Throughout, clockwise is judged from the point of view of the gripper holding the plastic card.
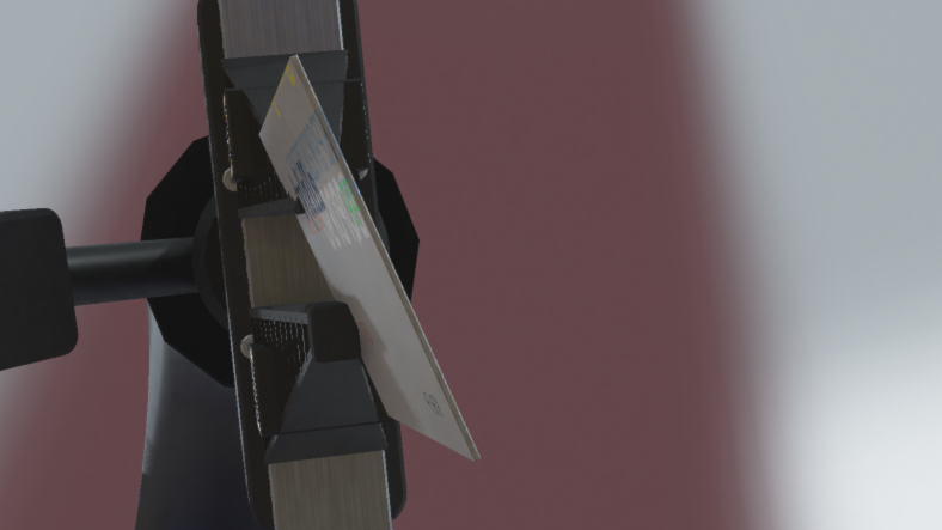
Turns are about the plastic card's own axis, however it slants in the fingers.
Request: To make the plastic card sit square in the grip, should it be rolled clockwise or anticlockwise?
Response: Anticlockwise

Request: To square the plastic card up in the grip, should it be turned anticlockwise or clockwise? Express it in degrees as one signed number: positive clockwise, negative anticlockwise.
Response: -19

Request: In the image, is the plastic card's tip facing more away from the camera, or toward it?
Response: Toward
